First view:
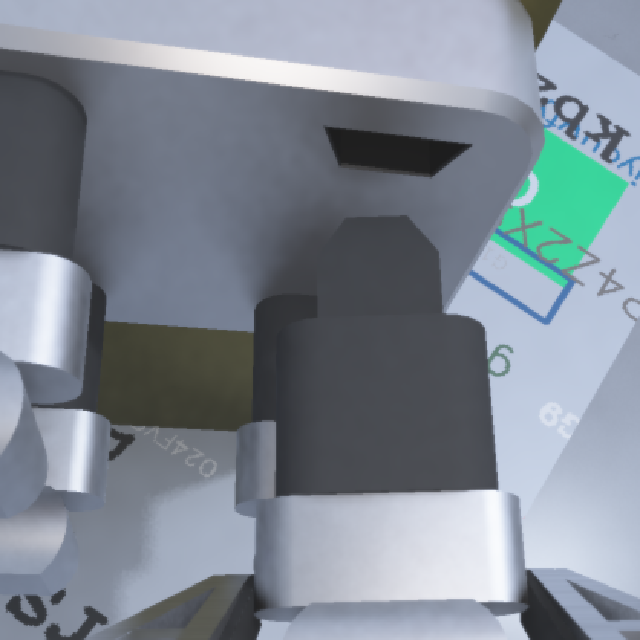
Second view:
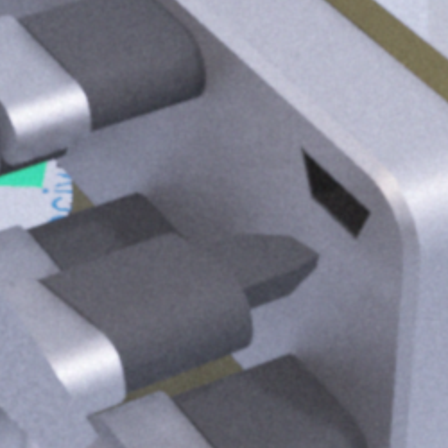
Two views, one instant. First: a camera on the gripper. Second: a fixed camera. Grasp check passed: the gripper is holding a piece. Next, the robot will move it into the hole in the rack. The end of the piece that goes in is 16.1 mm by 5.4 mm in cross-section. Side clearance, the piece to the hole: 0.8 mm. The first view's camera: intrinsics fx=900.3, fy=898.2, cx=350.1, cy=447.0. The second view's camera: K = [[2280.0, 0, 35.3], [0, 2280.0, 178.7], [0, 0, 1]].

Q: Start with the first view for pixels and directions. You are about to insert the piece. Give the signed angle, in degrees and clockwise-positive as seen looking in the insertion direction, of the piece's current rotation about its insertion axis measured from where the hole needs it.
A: -13°

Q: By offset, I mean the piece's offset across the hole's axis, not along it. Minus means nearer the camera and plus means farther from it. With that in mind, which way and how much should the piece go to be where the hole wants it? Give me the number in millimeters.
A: -8.4 mm

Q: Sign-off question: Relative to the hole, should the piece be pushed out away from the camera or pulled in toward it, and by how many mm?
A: In toward the camera, 8.4 mm

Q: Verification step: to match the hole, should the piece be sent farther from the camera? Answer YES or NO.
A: NO

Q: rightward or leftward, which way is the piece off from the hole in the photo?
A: leftward

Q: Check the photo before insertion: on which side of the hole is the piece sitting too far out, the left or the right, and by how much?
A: The left, 2.5 mm
